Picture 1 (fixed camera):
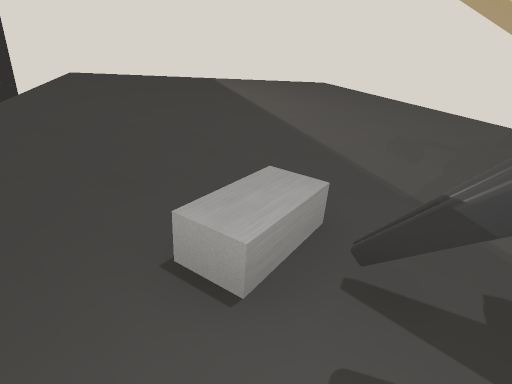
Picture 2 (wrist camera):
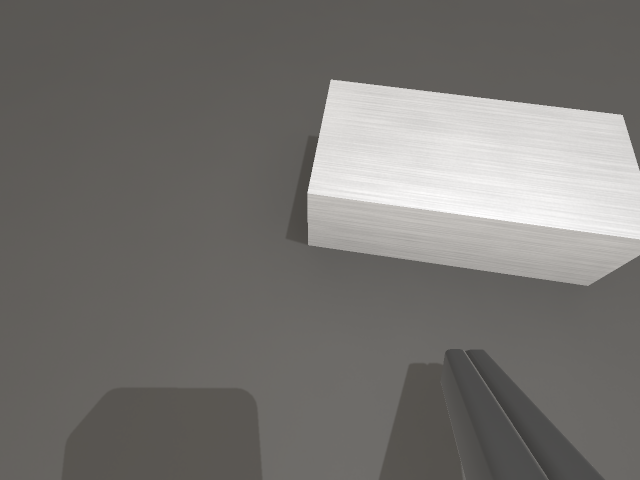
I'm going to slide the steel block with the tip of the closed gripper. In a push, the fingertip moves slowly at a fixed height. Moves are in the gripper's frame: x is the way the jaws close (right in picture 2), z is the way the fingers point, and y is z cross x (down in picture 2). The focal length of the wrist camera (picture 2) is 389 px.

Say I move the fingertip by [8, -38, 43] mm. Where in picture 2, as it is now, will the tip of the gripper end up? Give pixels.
[458, 203]

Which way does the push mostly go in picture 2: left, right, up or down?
up

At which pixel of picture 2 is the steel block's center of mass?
[459, 182]

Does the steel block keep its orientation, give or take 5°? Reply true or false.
true

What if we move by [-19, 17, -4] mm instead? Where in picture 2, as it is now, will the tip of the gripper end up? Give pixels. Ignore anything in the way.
[392, 418]

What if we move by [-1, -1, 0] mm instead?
[457, 360]

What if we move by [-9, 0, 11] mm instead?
[420, 341]

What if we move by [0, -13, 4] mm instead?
[463, 318]

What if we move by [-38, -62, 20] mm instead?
[337, 137]

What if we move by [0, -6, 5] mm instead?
[458, 335]
